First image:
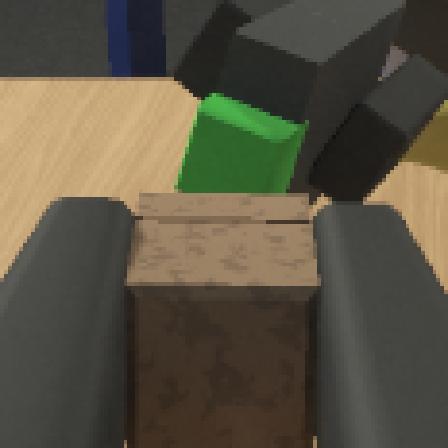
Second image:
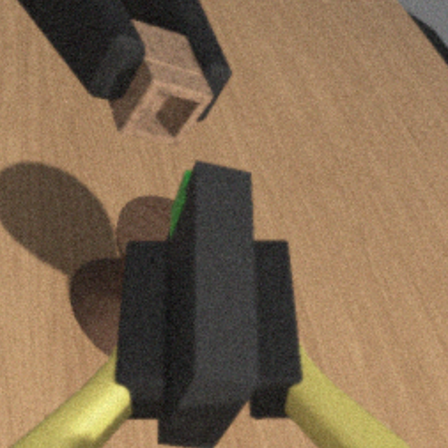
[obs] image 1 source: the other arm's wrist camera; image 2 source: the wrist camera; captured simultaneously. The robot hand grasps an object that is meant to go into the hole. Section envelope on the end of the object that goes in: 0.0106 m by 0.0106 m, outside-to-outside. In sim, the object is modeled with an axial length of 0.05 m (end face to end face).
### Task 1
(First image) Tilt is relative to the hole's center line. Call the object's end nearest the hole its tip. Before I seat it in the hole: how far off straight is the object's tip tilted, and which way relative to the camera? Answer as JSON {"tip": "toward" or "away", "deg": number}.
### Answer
{"tip": "toward", "deg": 3}
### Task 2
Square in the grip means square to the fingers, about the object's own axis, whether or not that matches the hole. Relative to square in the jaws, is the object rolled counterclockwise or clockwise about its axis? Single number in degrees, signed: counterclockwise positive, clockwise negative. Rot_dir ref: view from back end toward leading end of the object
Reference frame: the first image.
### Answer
-17
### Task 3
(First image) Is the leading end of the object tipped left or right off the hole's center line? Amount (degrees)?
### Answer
19° left
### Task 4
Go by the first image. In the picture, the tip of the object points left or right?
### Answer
left
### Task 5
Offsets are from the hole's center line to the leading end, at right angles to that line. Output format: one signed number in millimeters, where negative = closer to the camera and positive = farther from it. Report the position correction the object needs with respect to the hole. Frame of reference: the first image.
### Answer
2
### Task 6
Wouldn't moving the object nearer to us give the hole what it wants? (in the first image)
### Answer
No
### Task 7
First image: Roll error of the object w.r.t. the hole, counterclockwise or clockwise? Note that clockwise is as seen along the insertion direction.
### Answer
Counterclockwise
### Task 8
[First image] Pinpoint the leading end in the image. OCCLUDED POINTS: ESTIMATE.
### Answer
(226, 166)
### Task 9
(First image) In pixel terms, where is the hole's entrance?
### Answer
(222, 270)
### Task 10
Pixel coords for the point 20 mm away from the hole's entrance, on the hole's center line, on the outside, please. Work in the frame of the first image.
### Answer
(223, 200)
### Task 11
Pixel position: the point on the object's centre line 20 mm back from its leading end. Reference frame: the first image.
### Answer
(280, 122)
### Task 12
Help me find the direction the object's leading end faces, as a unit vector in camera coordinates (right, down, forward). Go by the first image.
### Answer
[-0.34, 0.23, -0.91]
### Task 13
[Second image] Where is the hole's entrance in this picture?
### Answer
(166, 115)
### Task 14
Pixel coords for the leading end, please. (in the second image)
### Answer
(203, 191)
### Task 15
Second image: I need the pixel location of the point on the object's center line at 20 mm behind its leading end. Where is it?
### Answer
(204, 268)
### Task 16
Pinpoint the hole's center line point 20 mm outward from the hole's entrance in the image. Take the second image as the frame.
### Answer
(192, 181)
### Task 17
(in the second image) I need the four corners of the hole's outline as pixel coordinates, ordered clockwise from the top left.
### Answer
(157, 91), (200, 102), (174, 138), (132, 128)
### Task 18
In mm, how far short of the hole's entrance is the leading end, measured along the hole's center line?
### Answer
25 mm
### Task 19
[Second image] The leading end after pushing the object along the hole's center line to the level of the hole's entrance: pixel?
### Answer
(170, 108)
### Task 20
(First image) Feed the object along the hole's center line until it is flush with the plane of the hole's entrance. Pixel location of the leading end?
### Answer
(225, 249)
